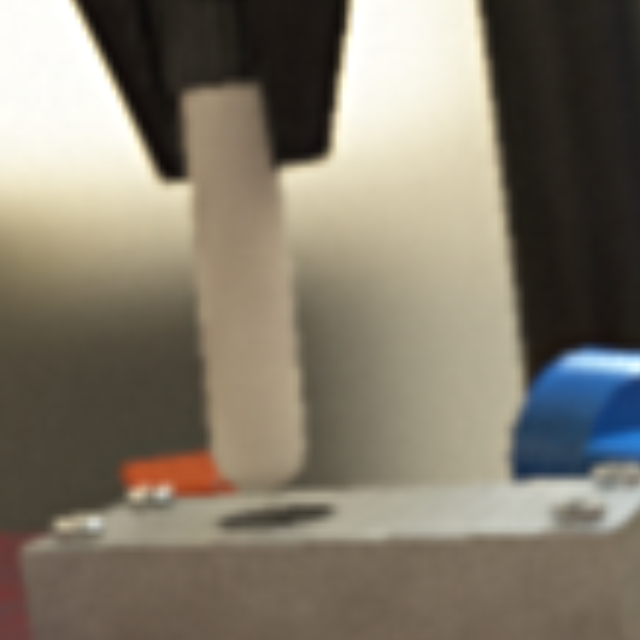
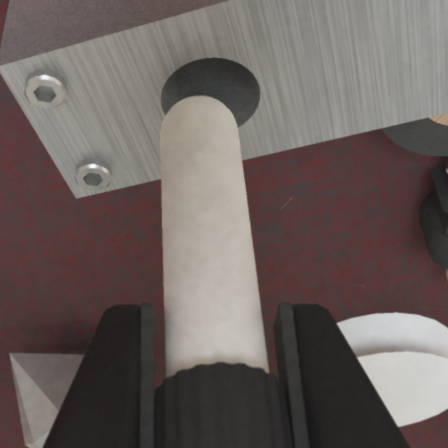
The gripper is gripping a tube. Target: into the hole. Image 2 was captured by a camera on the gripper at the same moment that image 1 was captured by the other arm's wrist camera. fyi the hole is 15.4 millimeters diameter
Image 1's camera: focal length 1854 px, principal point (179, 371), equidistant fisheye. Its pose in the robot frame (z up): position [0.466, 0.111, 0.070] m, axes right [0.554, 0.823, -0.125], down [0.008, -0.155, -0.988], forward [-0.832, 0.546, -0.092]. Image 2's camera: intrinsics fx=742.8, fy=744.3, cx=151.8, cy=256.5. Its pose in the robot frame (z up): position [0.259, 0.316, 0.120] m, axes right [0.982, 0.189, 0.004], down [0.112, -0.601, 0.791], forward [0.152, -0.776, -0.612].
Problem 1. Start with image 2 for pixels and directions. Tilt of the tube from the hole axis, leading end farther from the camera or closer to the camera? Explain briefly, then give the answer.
If it were straight, the tube would be seen about 41° from end-on
It's seen about 38° from end-on
Its back end leans 41 - 38 = 3° closer to the camera, so its leading end points farther from the camera
Answer: Farther
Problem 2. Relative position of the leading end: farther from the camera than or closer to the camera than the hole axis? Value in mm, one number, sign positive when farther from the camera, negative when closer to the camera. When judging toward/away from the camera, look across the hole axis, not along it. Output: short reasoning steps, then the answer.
Image 2: leading end at (197, 111), hole at (210, 98)
Image 1: leading end at (261, 492), hole at (276, 516)
Let g be the gap along the axis, d the offset away from image 2's camera, and s the offset to the right in image 2
s ≈ -2.1 mm
In image 2 it looks 1.7 mm out along the axis: 0.65 g + 0.76 d + 0.01 s = 1.7
In image 1 it looks 3.2 mm out along the axis: 0.98 g - 0.14 d - 0.11 s = 3.2
Solving: g = 3.0 mm, d = -0.3 mm
Answer: -0.3
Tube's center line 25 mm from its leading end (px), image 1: (244, 289)
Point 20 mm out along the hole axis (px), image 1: (257, 355)
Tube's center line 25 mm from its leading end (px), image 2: (206, 232)
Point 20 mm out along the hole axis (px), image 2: (217, 194)
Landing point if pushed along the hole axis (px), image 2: (196, 98)
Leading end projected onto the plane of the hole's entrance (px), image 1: (264, 516)
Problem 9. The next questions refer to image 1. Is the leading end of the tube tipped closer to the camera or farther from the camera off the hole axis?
Closer
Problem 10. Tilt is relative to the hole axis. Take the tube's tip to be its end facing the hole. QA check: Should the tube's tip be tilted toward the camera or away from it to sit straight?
The tip should be tilted 2° away from the camera.
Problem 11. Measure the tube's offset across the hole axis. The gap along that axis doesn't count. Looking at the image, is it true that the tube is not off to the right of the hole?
Yes
